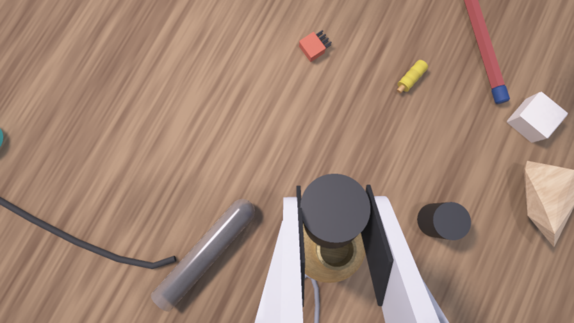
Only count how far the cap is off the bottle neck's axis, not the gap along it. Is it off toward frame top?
Yes
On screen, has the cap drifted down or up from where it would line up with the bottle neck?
Up
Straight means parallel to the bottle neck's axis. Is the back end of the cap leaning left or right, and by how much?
Left, 4.2°
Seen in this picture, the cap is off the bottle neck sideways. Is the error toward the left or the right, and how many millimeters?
Toward the left, 2.7 mm
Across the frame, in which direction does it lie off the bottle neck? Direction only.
left
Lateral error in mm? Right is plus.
-2.7 mm
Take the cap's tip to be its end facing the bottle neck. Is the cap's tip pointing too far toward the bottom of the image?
Yes
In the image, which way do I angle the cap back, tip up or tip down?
Tip up
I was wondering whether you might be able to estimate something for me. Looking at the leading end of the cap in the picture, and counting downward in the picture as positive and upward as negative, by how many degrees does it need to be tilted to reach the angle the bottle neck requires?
-9.3°
